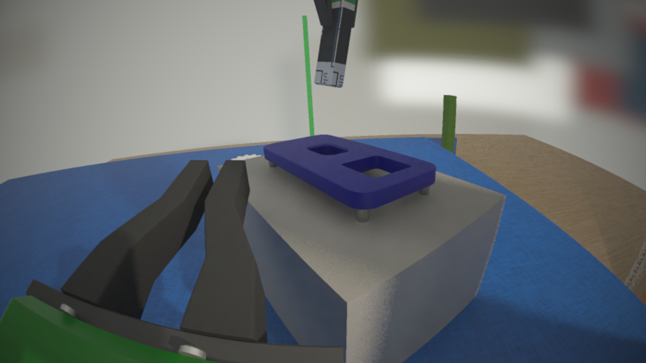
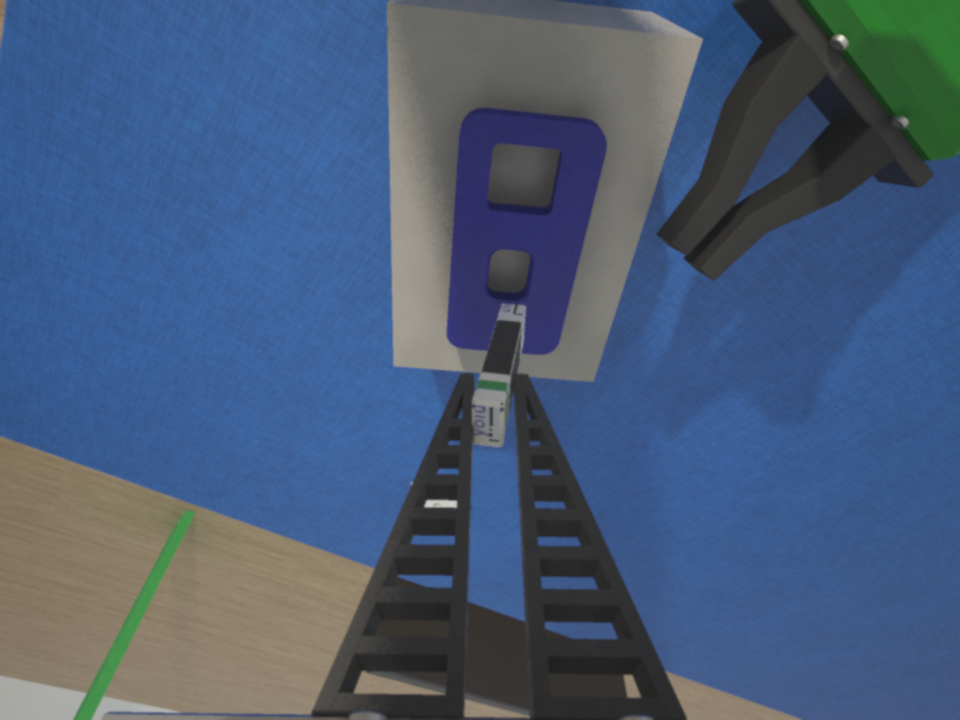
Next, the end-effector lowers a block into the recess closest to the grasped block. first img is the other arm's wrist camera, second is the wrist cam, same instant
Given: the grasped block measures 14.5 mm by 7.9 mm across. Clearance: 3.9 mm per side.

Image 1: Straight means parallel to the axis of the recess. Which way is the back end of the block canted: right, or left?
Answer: It's canted right.
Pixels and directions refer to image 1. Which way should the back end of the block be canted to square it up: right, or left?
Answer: It should be canted left.
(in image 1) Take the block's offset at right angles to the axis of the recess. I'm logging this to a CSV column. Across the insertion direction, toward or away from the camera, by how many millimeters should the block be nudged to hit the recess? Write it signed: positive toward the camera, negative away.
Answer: -2
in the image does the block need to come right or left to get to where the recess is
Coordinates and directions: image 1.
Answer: left
